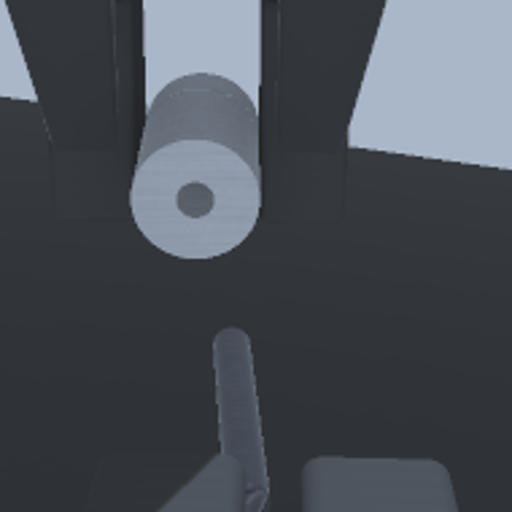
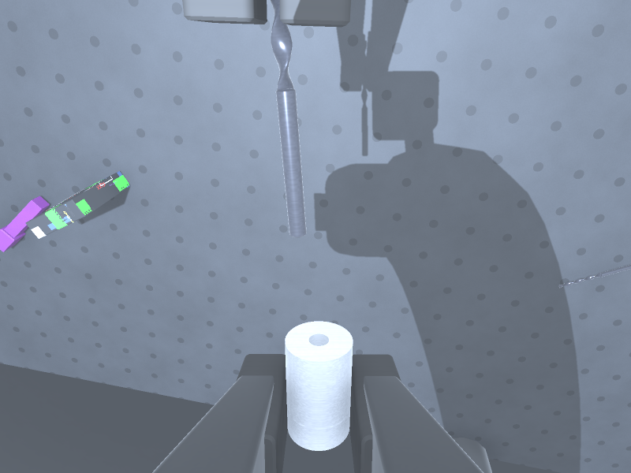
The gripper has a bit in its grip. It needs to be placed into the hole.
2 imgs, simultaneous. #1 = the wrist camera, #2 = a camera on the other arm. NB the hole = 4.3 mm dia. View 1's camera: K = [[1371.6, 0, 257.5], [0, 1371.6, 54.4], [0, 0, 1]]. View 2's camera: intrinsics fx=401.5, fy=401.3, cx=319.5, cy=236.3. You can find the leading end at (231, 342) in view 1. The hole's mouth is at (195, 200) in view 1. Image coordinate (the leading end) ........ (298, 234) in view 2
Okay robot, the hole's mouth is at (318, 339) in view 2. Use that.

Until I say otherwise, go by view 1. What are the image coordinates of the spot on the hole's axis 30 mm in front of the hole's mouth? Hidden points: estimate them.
(182, 332)
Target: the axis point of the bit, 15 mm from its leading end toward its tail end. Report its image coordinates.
(239, 418)
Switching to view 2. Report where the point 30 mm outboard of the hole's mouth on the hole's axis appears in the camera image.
(319, 204)
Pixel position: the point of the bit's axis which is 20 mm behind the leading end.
(289, 137)
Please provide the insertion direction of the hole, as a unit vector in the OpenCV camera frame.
[0.00, 0.94, 0.35]
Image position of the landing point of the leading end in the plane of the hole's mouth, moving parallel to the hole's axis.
(299, 325)
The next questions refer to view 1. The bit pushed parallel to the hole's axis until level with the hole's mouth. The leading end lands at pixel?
(234, 246)
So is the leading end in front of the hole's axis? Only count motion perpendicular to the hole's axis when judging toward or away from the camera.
No
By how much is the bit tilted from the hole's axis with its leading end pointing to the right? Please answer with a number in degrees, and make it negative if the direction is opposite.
-3
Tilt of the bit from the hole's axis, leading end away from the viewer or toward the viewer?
Away
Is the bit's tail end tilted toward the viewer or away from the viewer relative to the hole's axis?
Toward
